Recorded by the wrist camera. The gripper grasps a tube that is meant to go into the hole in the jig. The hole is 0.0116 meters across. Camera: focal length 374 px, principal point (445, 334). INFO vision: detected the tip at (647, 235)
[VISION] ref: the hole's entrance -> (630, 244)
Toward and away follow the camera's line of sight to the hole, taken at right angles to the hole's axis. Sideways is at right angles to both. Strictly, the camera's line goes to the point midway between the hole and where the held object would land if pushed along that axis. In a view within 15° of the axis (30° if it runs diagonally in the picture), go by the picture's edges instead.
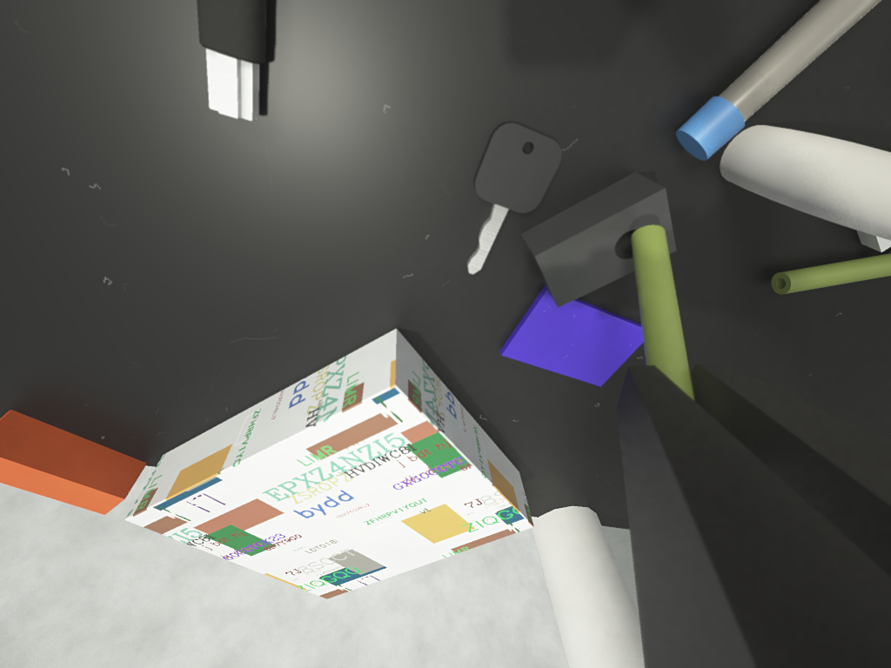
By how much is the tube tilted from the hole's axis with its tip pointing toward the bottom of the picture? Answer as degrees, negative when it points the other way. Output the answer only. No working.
-29
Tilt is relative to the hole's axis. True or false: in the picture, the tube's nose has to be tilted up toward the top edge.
False
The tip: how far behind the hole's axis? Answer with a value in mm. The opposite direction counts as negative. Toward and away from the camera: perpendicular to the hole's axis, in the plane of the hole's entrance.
-3.9
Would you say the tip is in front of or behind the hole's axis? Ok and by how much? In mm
In front, 3.9 mm
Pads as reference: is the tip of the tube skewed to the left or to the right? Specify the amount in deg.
Right, 8 deg
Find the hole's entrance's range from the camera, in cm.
15.7 cm
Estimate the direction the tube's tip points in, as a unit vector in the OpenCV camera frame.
[0.12, -0.89, 0.43]
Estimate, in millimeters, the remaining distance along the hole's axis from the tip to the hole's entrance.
8.1 mm
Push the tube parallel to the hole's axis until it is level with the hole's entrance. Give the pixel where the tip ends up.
(636, 226)
